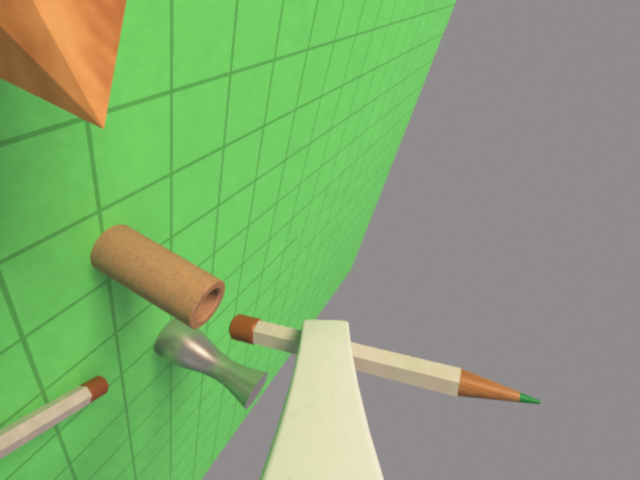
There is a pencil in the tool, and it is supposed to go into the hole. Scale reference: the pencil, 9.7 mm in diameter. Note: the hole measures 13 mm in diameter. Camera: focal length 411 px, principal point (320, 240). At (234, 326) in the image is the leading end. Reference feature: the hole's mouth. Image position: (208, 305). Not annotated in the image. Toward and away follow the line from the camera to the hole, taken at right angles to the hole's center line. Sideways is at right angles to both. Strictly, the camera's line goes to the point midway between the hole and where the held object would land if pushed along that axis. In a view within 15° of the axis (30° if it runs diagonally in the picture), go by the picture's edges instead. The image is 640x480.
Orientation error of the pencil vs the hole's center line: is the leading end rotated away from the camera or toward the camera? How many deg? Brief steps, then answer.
If it were straight, the pencil would be seen about 73° from end-on
It's seen about 61° from end-on
Its back end leans 73 - 61 = 12° toward the camera, so its leading end points away from the camera
Answer: away, 12°
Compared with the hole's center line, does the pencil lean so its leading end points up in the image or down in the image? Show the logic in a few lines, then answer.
Leading end at (234, 326)
50 mm back along its center line: (362, 358)
If it were straight, that would be at (352, 397)
The difference has a component of 37.7 px up in the image
At about 3.02 px/mm, that's 37.7 / 3.02 = 12.5 mm
Its back end leans asin(12.5 / 50) = 14° that way, so its leading end points down in the image
Answer: down
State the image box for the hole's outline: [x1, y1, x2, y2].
[197, 289, 219, 320]
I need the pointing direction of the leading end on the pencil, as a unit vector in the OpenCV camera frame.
[-0.93, -0.14, 0.35]
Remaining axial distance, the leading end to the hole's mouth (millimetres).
13.1 mm
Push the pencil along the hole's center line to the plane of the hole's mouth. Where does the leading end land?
(206, 309)
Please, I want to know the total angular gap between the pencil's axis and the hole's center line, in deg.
19°
